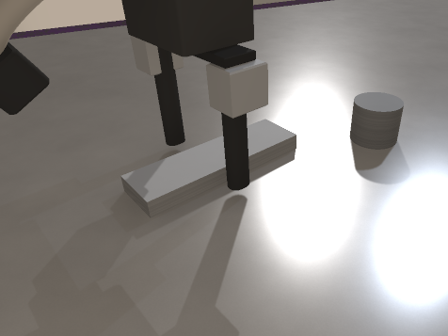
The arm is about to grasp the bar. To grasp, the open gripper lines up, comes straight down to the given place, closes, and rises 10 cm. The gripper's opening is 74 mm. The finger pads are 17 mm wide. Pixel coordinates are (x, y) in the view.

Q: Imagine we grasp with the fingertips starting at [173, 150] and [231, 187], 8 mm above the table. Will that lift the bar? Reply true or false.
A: true
